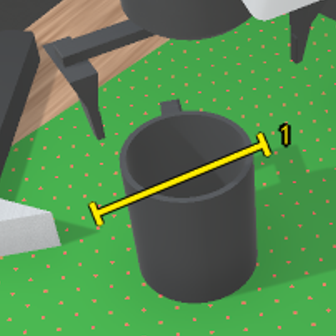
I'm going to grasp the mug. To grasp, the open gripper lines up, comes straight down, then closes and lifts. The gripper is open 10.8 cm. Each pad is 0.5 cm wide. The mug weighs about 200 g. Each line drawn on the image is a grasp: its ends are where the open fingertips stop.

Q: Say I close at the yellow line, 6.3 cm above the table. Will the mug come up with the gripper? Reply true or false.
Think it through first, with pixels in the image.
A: Open fingertips: [96, 213] and [263, 144]
Way in: clear.
The fingers overlap it by 2.2 cm from their tips.
Width at the pads: 7.2 cm
Once gripped, the pads press on it head-on.
Weight: about 200 g
Center of mass: [191, 208], 0.2 cm horizontally from the middle of where it's gripped
The pads can hold that.
Answer: true
